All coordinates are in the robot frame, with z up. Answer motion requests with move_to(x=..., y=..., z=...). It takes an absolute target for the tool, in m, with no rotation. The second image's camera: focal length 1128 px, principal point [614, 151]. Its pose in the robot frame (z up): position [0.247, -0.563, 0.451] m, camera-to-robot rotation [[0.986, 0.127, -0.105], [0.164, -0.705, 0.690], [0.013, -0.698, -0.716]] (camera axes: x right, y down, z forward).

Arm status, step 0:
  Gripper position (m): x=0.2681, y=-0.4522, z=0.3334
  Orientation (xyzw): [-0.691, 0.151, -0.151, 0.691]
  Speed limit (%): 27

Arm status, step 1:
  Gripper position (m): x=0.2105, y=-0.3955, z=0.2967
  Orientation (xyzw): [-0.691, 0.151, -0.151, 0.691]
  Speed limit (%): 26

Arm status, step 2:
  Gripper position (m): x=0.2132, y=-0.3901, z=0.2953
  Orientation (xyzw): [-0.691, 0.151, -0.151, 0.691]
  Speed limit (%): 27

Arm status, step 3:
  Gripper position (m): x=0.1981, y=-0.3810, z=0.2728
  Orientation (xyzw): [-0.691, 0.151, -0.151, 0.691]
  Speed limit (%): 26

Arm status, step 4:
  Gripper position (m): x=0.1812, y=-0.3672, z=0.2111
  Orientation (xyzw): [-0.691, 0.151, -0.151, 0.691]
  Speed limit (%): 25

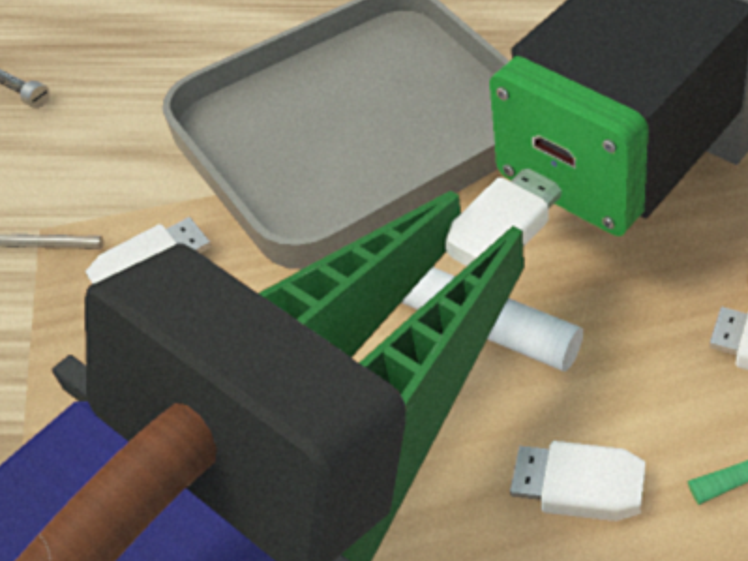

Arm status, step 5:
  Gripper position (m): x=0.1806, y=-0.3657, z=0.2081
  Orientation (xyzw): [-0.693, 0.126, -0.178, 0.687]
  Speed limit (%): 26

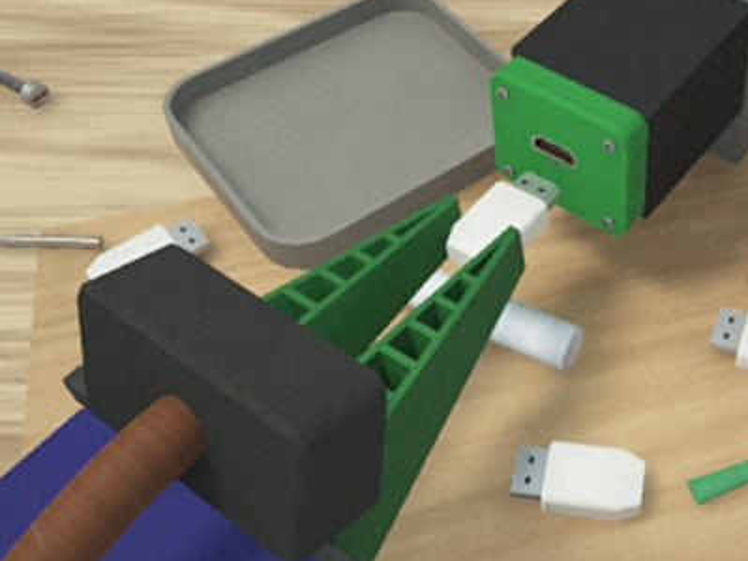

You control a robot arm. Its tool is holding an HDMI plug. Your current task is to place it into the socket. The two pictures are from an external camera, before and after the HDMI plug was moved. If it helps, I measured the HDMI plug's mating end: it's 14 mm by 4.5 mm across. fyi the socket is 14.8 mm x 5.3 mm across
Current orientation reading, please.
[-0.693, 0.126, -0.178, 0.687]
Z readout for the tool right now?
0.2081 m
